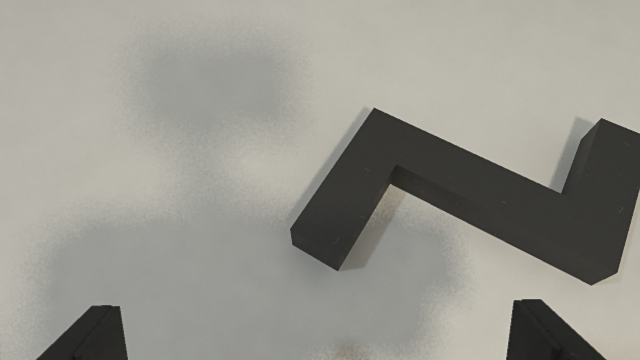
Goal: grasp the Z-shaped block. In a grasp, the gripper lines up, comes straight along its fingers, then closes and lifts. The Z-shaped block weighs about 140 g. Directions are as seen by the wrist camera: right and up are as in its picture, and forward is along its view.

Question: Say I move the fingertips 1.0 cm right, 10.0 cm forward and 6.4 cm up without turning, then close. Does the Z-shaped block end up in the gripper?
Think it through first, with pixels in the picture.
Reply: Open fingertips: (239, 129) and (437, 127)
Their height above the table: 4.3 cm
Way in: clear.
Between the pads: nothing. They close 2.1 cm short of it.
Answer: No.

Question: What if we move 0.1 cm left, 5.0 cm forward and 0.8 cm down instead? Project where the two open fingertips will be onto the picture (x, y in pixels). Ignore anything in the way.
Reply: (184, 309) and (445, 305)

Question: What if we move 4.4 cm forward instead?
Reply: (182, 292) and (454, 288)

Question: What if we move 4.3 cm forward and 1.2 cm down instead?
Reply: (181, 327) and (454, 323)
